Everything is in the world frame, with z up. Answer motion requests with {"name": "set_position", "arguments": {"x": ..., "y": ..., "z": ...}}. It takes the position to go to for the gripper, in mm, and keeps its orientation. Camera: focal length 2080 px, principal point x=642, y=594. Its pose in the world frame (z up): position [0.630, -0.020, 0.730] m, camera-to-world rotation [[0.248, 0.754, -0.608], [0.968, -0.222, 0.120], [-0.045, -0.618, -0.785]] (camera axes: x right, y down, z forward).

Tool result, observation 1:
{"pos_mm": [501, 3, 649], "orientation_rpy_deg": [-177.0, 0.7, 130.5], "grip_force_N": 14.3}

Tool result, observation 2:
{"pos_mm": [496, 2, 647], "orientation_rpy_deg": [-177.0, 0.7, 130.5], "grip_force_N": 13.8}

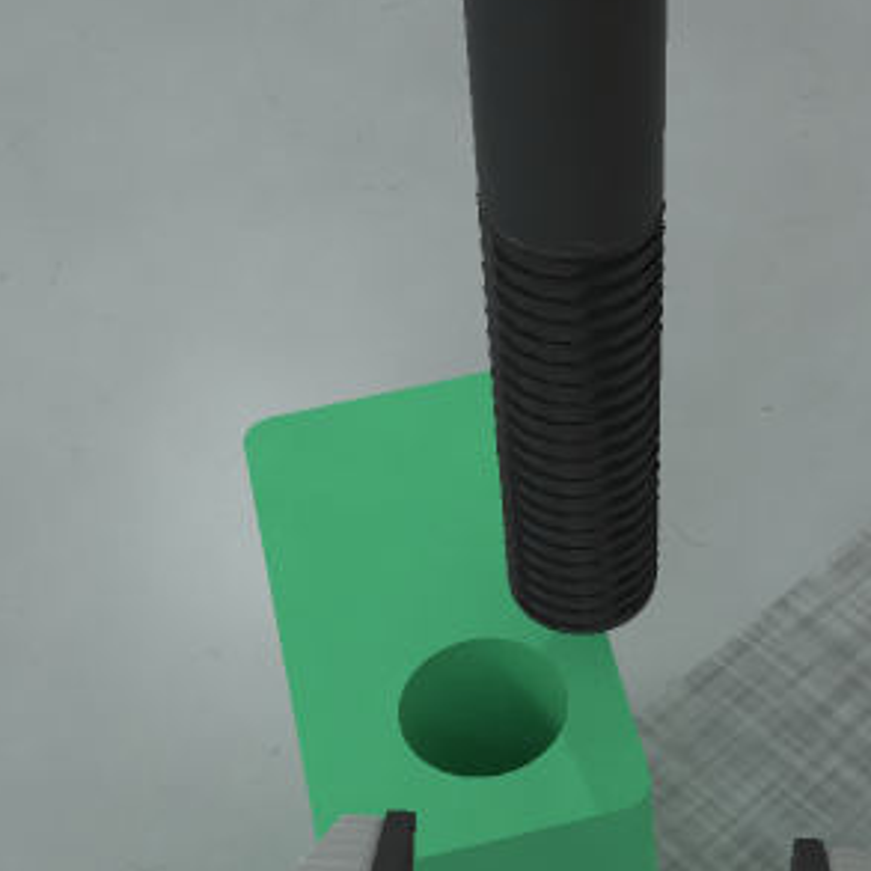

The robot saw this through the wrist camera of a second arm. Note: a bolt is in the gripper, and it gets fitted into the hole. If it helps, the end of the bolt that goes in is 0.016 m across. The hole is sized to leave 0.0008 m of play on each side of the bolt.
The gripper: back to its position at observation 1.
{"name": "set_position", "arguments": {"x": 501, "y": 3, "z": 649}}
